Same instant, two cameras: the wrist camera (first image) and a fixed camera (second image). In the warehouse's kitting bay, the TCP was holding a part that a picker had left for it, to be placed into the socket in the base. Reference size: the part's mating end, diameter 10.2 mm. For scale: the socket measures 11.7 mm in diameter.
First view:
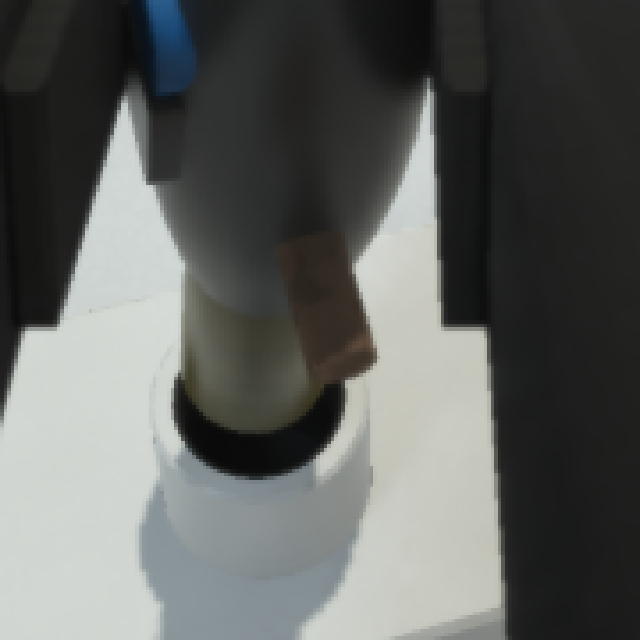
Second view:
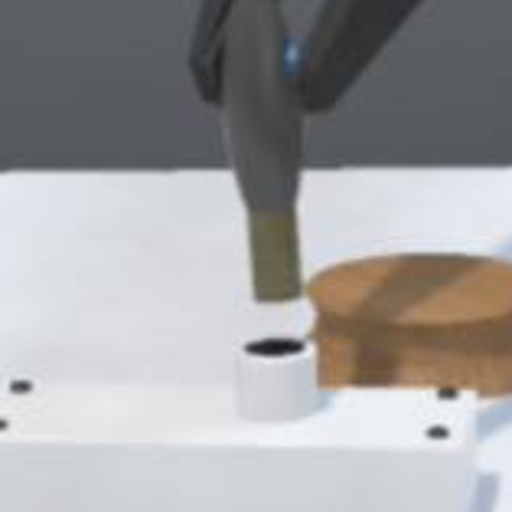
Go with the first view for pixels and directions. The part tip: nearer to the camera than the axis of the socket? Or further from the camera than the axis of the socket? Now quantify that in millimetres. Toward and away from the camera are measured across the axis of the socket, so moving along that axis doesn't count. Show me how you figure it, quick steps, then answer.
The first view: tip at (253, 365), socket at (258, 397)
The second view: tip at (278, 298), socket at (275, 347)
Let g be the gap along the axis, d the offset away from the first view's camera, and s the offset to the right in the first view
s ≈ -0.2 mm
In the first view it looks 2.2 mm out along the axis: 0.46 g + 0.89 d = 2.2
In the second view it looks 9.7 mm out along the axis: 0.95 g - 0.29 d + 0.09 s = 9.7
Solving: g = 9.5 mm, d = -2.4 mm
=> Nearer, 2.4 mm
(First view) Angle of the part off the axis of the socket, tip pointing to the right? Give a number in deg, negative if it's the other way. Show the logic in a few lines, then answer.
Tip at (253, 365)
30 mm back along its center line: (277, 150)
If it were straight, that would be at (229, 120)
The difference has a component of 44.5 px to the right
At about 17.02 px/mm, that's 44.5 / 17.02 = 2.6 mm
Its back end leans asin(2.6 / 30) = 5° that way, so its tip points to the left
=> -5
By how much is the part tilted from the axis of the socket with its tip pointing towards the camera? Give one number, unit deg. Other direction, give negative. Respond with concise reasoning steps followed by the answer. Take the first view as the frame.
If it were straight, the part would be seen about 28° from end-on
It's seen about 24° from end-on
Its back end leans 28 - 24 = 4° nearer to the camera, so its tip points further from the camera
=> -4
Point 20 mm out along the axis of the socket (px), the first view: (244, 255)
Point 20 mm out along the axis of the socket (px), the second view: (273, 250)
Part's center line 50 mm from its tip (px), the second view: (258, 49)
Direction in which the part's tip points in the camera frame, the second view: [0.07, 0.99, 0.14]
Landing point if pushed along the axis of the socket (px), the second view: (279, 343)
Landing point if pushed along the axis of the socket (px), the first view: (259, 428)
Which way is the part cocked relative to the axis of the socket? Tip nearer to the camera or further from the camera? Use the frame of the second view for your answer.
Nearer
